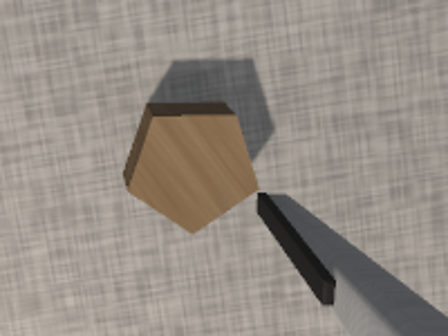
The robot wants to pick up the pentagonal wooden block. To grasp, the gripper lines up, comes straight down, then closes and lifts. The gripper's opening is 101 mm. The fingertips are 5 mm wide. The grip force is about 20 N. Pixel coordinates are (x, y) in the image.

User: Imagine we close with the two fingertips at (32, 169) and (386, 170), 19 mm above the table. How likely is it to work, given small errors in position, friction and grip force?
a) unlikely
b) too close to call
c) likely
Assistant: a
